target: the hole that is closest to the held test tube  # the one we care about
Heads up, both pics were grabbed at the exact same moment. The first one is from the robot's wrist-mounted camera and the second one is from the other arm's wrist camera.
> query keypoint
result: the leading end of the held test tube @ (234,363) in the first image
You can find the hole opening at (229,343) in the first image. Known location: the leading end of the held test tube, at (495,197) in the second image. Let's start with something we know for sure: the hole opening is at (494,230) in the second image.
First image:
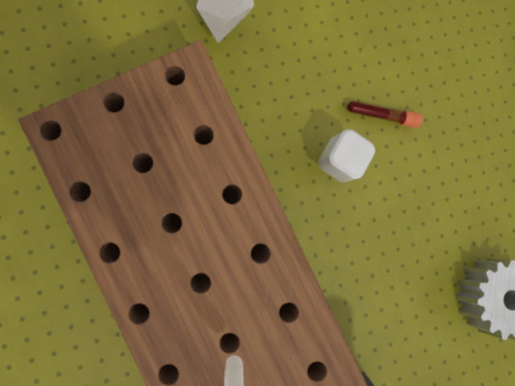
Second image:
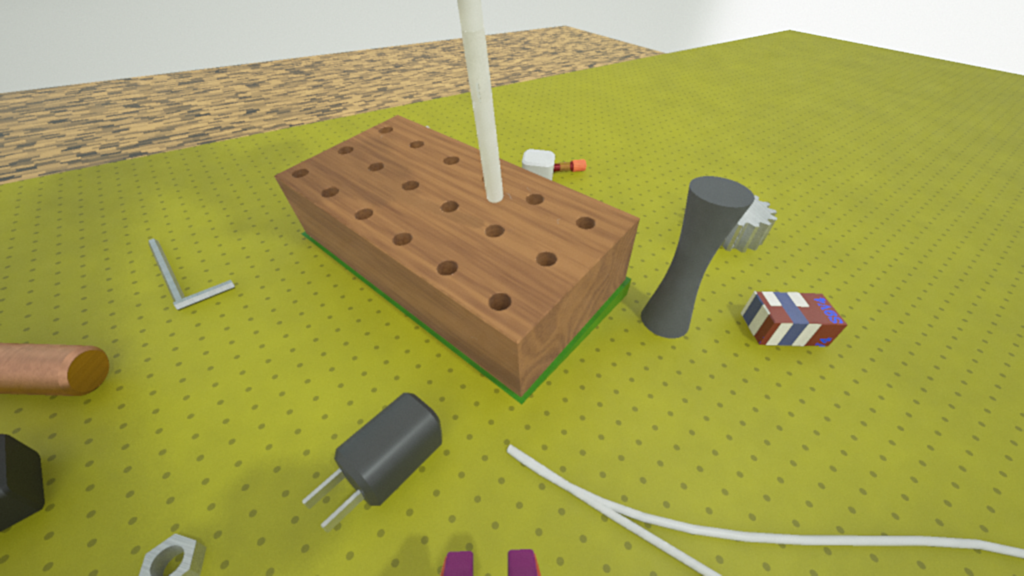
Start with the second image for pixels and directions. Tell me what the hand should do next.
Move the held test tube 2.1 mm left and 1.8 mm to the far side. Then guide it straight in.
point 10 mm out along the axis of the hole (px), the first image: (230,349)
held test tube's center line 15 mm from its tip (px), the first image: (234,376)
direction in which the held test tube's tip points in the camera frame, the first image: [-0.05, 0.01, 1.00]
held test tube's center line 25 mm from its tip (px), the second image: (489,153)
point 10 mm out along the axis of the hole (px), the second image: (492,215)
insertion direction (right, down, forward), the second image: [0.05, 0.66, 0.75]
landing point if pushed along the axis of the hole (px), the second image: (498,232)
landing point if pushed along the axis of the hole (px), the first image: (232,347)
